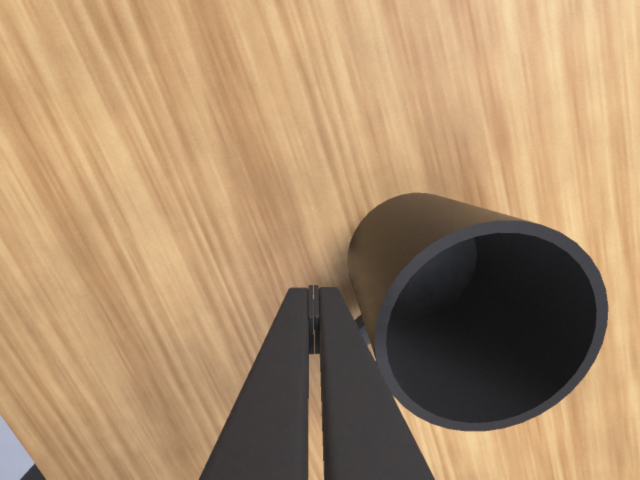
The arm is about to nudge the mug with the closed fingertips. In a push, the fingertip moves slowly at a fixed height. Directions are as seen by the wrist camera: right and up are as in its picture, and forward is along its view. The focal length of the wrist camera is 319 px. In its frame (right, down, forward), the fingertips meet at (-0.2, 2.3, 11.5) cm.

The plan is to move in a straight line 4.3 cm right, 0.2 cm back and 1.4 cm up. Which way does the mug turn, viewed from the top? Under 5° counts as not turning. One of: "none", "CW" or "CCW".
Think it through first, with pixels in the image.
The push goes from (313, 302) to (436, 263).
In the image, it goes mostly right.
The center of mass is at (425, 291). Projected to the push's height, it's at (446, 316).
The push's line passes above the center of mass.
Pushing right, above the center of mass, turns it clockwise.
Answer: CW

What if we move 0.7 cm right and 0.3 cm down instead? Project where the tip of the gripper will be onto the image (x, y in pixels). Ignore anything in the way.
(332, 310)

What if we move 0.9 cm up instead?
(313, 277)

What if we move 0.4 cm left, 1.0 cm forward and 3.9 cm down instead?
(304, 396)
